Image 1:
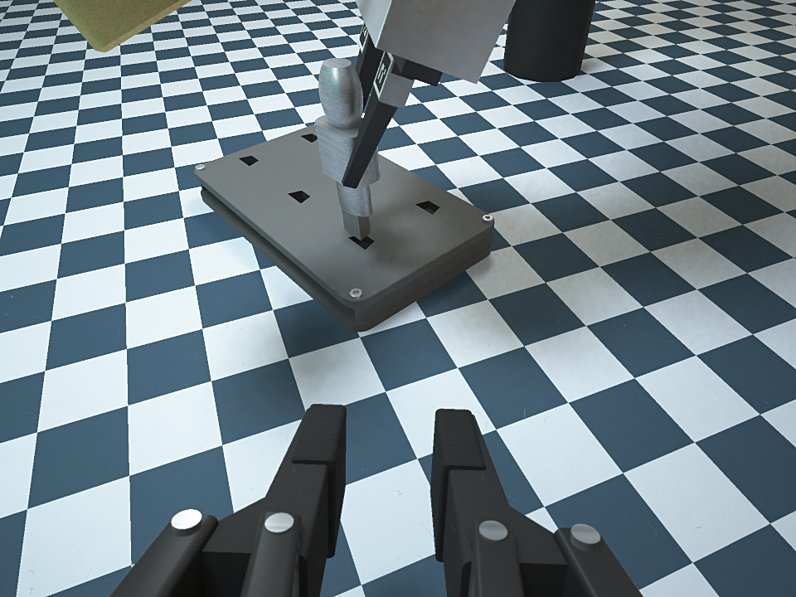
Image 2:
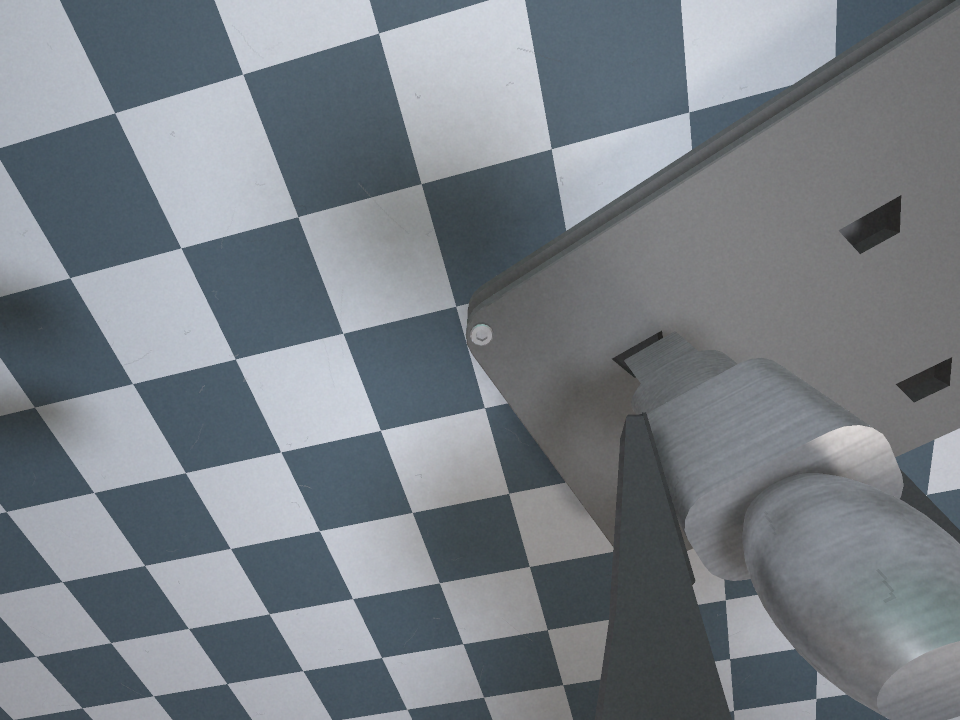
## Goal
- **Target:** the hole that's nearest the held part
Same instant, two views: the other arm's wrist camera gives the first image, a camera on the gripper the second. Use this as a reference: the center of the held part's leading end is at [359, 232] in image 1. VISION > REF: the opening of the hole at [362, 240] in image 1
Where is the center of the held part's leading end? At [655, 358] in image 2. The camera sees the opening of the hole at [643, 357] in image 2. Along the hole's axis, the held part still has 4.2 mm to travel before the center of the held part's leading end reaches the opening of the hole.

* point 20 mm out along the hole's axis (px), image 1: [360, 208]
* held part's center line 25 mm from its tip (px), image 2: [696, 402]
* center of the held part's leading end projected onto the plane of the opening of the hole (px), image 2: [650, 351]
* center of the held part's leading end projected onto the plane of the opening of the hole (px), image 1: [359, 238]

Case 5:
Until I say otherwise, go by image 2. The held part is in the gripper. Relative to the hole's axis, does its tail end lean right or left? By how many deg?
1 deg right

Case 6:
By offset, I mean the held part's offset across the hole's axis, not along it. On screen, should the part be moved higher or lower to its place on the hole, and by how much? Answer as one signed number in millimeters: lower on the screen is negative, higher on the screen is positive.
-2 mm

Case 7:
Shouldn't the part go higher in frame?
No

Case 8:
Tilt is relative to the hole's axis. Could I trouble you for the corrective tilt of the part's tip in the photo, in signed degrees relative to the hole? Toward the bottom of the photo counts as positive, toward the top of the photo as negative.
-3°

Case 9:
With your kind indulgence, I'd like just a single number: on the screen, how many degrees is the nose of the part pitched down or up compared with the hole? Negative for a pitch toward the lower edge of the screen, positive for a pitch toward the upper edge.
-3°
